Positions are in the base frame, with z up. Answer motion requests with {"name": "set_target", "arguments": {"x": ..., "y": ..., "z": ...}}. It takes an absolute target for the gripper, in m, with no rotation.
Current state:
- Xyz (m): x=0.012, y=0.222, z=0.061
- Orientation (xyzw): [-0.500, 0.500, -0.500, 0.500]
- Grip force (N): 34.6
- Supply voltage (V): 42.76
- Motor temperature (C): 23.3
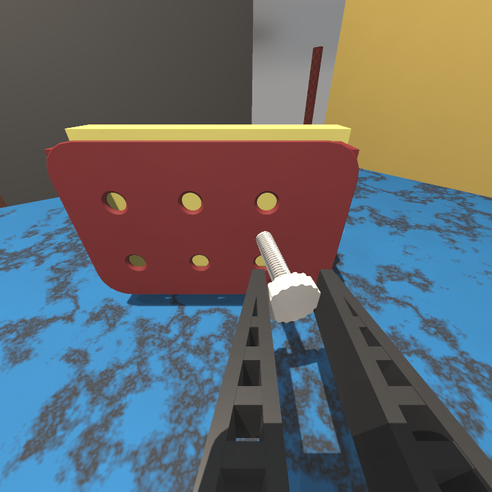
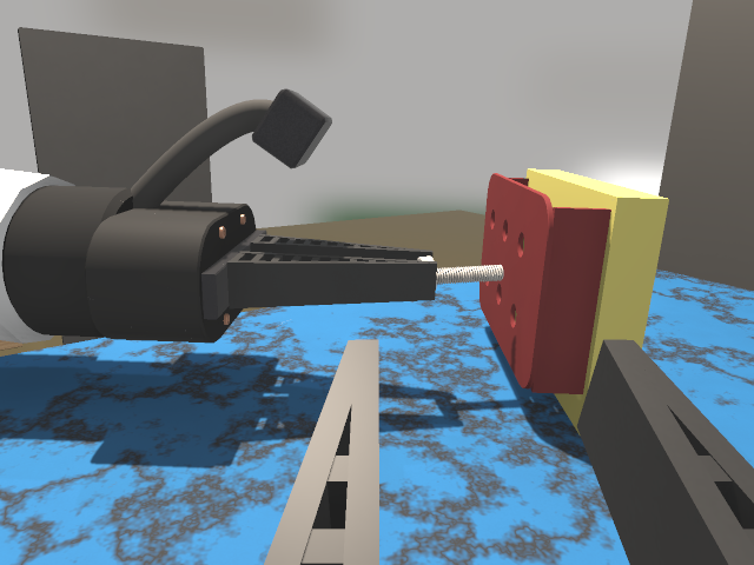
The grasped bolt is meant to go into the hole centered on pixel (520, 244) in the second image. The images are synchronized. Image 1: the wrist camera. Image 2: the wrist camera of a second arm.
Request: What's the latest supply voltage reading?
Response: 42.76 V
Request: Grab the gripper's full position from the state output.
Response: x=0.012, y=0.222, z=0.061
